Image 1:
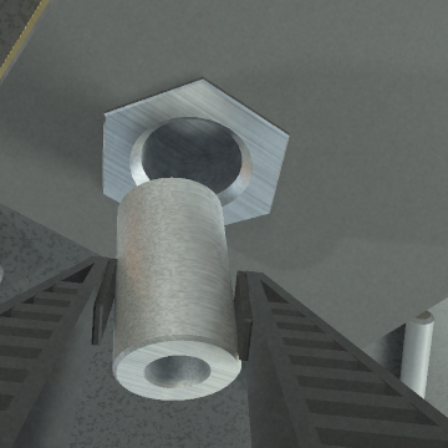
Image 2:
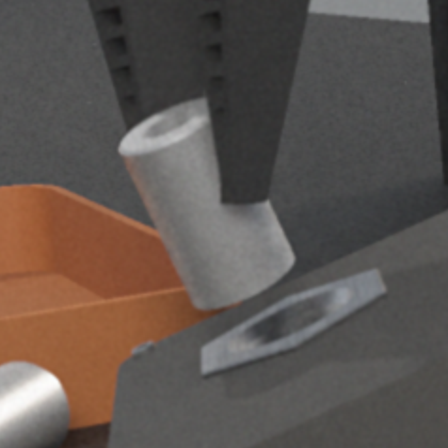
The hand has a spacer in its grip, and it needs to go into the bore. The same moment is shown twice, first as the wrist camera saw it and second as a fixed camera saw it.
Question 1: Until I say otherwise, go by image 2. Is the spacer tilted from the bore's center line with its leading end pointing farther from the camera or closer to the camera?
farther
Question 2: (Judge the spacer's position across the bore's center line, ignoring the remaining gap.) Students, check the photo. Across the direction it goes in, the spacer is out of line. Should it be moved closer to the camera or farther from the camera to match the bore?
Closer
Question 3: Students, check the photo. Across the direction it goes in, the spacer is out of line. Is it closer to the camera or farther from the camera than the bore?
Farther
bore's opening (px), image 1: [190, 167]
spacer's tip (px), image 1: [169, 214]
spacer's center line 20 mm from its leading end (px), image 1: [174, 306]
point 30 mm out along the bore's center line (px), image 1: [179, 287]
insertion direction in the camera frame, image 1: [0.09, -0.61, 0.78]
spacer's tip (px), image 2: [243, 279]
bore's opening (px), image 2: [290, 319]
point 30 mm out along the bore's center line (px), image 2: [221, 166]
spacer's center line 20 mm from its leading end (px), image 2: [196, 181]
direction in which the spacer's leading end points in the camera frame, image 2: [0.38, 0.88, 0.27]
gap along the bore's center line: 0.0099 m
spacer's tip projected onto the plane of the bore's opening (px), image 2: [266, 329]
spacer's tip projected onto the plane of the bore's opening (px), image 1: [173, 179]
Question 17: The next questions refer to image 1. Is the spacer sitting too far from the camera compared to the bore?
Yes
